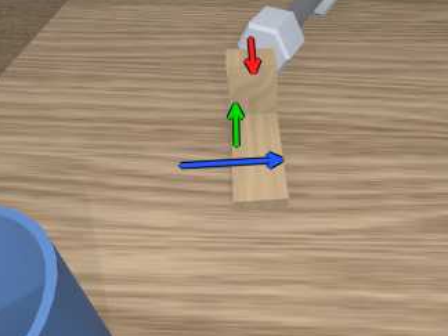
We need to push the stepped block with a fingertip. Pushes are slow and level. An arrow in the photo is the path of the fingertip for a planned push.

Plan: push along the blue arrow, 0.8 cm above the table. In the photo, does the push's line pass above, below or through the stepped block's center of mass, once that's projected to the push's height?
Below it

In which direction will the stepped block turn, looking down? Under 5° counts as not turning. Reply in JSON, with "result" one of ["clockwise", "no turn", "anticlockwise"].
{"result": "anticlockwise"}
